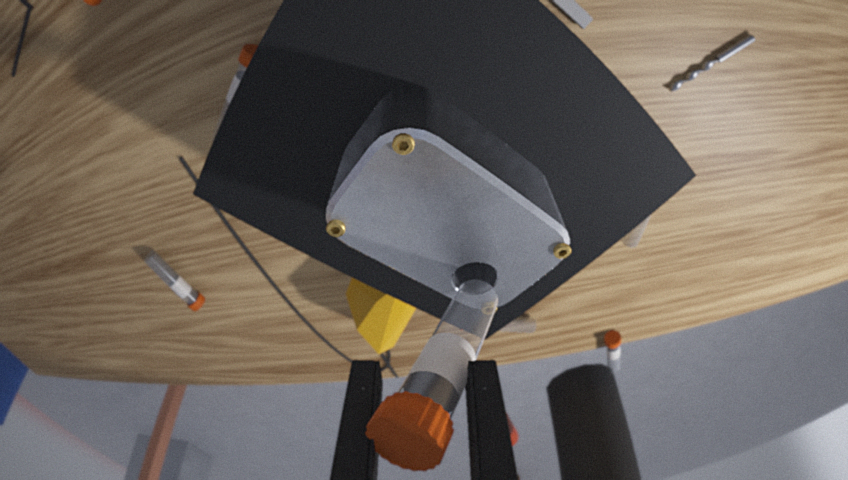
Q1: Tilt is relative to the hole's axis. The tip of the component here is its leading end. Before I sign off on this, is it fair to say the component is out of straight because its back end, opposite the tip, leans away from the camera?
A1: No
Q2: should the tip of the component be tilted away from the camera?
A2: no
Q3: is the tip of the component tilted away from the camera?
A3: yes
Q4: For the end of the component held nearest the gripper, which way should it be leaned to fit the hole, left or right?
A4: right
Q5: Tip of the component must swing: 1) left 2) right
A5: 1
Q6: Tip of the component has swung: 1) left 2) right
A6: 2
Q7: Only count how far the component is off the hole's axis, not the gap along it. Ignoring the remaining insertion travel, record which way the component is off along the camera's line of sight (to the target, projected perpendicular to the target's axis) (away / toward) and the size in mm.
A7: Away, 3.7 mm
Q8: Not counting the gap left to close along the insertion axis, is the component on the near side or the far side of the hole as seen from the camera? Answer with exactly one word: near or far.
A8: far
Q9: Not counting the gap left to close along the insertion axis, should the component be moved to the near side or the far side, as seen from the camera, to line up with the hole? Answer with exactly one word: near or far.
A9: near
